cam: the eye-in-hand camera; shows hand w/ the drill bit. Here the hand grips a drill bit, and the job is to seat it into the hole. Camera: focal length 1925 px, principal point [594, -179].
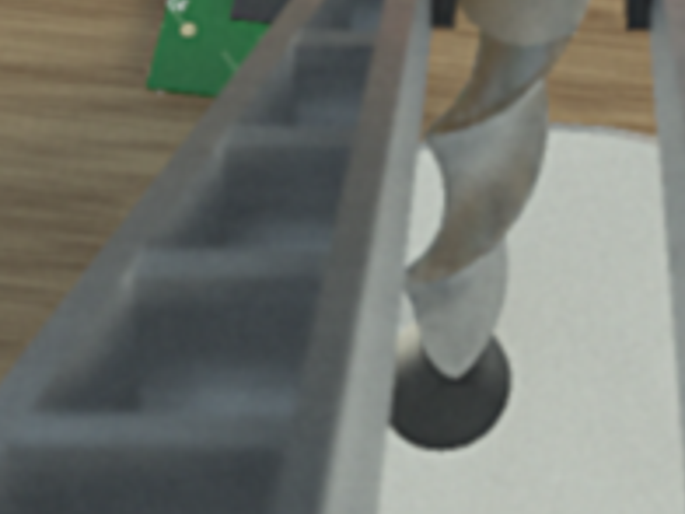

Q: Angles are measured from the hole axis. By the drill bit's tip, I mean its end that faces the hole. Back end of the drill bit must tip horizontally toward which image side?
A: Left
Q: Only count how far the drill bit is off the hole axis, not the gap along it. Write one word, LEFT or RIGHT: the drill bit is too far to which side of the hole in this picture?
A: RIGHT
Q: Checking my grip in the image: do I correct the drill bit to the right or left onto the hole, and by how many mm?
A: Left, 1.2 mm
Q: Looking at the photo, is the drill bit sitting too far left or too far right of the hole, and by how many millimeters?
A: Too far right, 1.2 mm
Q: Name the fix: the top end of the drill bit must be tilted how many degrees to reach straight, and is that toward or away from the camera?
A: 6 degrees toward the camera
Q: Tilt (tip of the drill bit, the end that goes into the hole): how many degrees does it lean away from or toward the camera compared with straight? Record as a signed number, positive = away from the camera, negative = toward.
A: -6°
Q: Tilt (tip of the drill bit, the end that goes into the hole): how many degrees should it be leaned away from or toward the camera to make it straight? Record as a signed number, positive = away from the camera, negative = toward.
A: 6°
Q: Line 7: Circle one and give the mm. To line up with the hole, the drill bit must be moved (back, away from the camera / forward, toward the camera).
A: Forward, toward the camera, 4.2 mm
